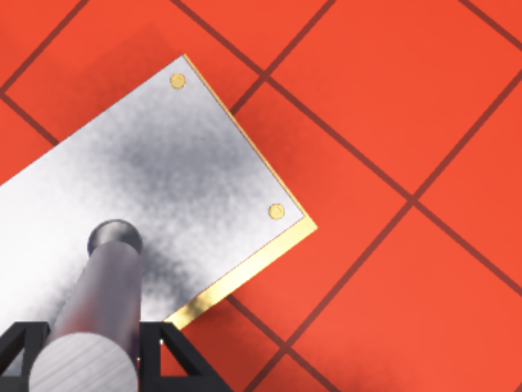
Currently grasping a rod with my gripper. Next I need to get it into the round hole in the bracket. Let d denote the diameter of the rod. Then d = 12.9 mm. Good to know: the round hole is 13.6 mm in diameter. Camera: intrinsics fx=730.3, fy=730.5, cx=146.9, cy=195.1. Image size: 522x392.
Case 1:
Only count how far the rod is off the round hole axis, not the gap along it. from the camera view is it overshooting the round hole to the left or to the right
to the right

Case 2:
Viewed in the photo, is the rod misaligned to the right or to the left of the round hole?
Right

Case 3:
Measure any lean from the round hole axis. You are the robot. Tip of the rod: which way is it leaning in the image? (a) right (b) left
b

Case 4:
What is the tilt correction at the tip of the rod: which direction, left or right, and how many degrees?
Right, 2°

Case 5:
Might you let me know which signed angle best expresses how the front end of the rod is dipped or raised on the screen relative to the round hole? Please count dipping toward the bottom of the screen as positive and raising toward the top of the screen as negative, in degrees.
-10°

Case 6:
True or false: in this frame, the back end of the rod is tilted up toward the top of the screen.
False

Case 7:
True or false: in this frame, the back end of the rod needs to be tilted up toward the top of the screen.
True

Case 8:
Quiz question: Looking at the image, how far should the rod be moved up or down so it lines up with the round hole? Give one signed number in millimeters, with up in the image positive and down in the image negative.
+6 mm

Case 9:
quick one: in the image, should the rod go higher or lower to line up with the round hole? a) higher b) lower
a

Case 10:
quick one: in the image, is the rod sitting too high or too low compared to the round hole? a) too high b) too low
b
